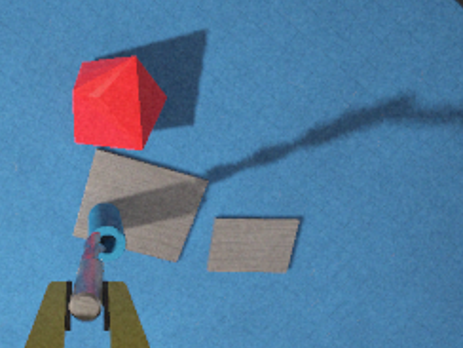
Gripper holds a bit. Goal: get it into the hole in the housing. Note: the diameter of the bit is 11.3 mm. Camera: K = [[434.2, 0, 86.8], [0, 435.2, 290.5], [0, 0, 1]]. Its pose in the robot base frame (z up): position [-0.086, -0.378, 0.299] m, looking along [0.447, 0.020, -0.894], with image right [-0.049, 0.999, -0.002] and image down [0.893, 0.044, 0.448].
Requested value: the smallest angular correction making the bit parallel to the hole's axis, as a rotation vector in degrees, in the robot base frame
[-3, 6, 0]
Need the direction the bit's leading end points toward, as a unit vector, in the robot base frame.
[0.11, 0.06, -0.99]
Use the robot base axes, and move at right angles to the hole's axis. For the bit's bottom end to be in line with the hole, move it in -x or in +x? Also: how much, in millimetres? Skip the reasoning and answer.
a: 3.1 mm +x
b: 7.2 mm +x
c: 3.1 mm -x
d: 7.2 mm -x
b
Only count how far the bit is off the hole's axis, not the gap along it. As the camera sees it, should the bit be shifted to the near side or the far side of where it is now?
the far side
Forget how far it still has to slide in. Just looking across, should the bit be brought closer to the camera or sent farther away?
farther away
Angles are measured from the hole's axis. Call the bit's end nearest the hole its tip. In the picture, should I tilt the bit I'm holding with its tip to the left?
Yes
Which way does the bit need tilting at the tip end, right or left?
Left
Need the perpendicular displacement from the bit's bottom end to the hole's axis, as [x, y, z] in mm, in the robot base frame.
[7.2, 7.7, 0.0]
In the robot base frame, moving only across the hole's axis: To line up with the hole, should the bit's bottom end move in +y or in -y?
+y
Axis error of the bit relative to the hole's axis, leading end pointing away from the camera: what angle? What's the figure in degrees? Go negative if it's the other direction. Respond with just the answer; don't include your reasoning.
7
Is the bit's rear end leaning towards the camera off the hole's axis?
Yes
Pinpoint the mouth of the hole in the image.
[107, 244]
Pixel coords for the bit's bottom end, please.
[95, 240]
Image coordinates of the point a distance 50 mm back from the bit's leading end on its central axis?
[91, 266]
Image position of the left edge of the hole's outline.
[97, 245]
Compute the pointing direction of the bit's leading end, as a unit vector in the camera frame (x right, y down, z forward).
[0.05, -0.34, 0.94]
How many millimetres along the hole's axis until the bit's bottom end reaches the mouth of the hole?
Unclear from this far: about 4 to 31 mm. A closer look would help.
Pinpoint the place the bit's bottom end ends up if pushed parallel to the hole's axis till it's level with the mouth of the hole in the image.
[95, 232]
